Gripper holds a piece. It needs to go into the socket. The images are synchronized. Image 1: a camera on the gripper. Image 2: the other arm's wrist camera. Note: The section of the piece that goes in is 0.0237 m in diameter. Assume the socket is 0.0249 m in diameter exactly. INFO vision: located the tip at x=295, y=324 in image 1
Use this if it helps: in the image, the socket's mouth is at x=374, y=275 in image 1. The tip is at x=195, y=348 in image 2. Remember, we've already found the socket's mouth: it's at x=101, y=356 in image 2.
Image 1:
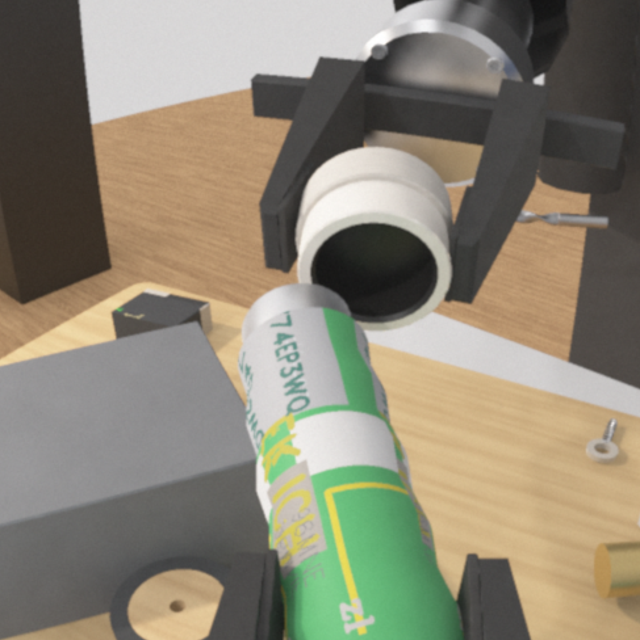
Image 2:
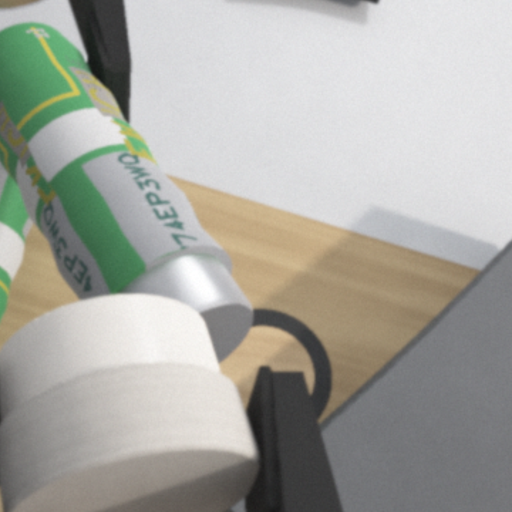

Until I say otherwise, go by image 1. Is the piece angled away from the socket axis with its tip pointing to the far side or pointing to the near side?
far side

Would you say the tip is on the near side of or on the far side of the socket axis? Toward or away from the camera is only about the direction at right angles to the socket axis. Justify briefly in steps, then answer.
Image 1: tip at x=295, y=324, socket at x=374, y=275
Image 2: tip at x=195, y=348, socket at x=101, y=356
Let g be the gap along the axis, d the offset away from image 1's camera, and s the offset to the right in image 1
s ≈ -15.6 mm
In image 1 it looks 11.0 mm out along the axis: 0.62 g + 0.79 d + 0.06 s = 11.0
In image 2 it looks -2.3 mm out along the axis: 0.86 g - 0.51 d + 0.01 s = -2.3
Solving: g = 4.4 mm, d = 11.6 mm
=> far side

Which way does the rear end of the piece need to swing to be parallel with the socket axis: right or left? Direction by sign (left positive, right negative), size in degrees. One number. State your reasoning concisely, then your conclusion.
Tip at x=295, y=324
50 mm back along its center line: x=342, y=515
If it were straight, that would be at x=269, y=521
The difference has a component of 72.6 px right
At about 5.9 px/mm, that's 72.6 / 5.9 = 12.3 mm
Its rear end leans asin(12.3 / 50) = 14° that way, so its tip points left
=> 14

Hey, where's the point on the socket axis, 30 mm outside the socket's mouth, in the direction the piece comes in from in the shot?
x=371, y=378

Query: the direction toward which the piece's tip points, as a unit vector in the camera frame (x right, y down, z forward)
[-0.23, -0.68, 0.70]

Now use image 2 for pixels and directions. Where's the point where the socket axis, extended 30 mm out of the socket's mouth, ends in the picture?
x=68, y=209

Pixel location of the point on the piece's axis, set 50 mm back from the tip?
x=72, y=155

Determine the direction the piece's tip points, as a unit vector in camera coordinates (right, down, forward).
[0.44, 0.64, -0.63]

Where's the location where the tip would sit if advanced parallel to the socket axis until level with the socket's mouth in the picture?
x=202, y=371

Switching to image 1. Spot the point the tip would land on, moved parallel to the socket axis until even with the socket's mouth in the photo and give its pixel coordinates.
x=297, y=311

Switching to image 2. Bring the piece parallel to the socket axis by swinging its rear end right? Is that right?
yes

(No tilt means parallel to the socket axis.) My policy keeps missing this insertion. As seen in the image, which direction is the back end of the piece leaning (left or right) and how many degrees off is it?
Left, 14 degrees

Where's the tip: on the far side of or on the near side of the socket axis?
far side

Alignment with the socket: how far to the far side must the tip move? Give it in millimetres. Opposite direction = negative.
-13.1

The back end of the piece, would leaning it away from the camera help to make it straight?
Yes
